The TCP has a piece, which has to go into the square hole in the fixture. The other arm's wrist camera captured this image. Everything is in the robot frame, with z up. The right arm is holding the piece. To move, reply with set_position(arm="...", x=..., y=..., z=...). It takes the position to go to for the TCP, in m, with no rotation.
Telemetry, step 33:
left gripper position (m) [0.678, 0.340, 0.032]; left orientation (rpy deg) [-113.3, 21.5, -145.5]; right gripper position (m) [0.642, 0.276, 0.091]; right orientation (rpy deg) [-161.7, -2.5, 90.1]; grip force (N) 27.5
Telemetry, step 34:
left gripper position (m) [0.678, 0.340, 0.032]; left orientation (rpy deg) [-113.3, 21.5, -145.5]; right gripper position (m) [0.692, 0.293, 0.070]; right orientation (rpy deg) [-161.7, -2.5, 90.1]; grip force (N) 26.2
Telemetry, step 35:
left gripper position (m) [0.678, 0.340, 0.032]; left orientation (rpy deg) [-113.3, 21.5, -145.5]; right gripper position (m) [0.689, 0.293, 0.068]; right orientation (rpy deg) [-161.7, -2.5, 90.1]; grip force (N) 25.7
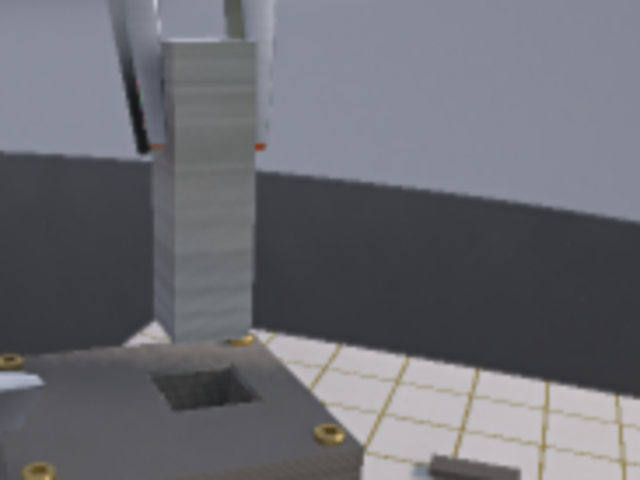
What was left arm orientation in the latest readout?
[-113.3, 21.5, -145.5]

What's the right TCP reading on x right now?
0.689 m

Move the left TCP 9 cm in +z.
set_position(arm="left", x=0.678, y=0.340, z=0.122)
